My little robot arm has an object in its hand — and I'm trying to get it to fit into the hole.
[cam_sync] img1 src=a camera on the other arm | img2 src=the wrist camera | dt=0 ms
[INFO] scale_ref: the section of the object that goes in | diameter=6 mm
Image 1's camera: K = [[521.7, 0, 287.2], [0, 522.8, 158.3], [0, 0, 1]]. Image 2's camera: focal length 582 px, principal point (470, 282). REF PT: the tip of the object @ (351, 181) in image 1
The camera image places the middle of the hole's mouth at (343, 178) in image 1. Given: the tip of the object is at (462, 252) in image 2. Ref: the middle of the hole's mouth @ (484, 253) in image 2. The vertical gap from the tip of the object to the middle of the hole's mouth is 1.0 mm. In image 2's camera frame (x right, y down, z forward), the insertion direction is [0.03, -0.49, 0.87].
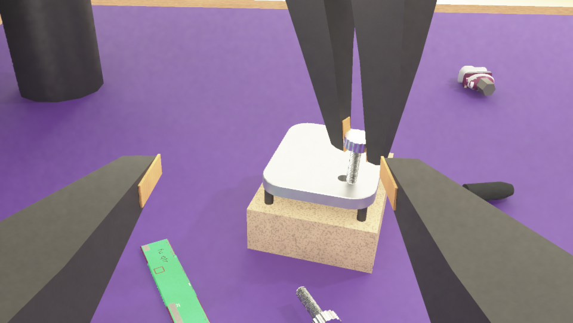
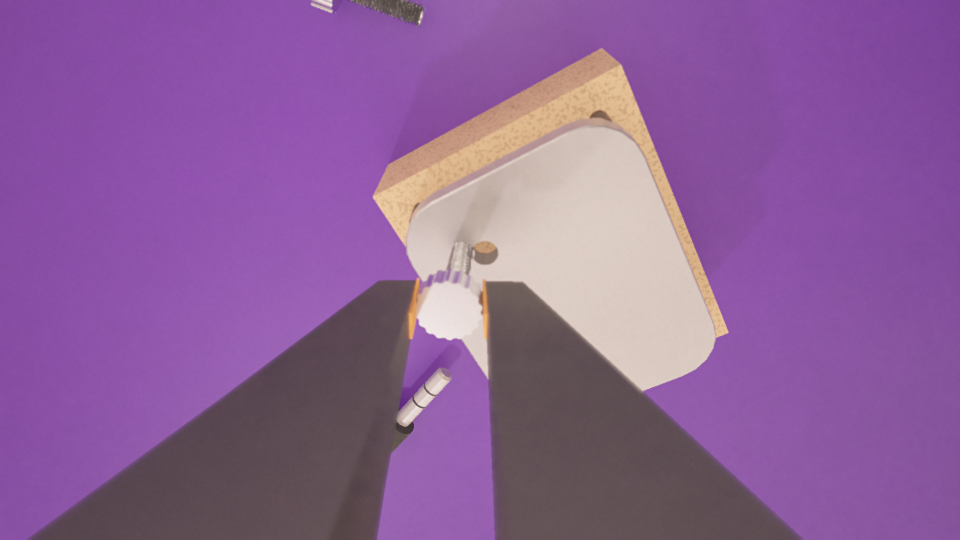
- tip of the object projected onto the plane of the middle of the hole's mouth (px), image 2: (463, 250)
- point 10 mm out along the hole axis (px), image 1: (345, 162)

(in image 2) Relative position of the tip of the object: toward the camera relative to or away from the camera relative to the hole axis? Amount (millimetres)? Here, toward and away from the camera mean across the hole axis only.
toward, 1 mm

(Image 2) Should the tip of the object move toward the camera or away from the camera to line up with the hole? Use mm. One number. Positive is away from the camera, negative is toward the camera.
1

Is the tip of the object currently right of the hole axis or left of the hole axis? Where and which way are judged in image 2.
left

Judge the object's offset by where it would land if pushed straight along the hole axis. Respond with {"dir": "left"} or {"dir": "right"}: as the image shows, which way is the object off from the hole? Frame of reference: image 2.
{"dir": "left"}
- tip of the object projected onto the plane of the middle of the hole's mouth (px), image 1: (351, 182)
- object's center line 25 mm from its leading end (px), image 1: (358, 141)
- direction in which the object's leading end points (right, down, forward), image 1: [-0.07, 0.84, 0.54]
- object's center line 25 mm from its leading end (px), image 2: (449, 304)
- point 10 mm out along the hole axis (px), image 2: (484, 272)
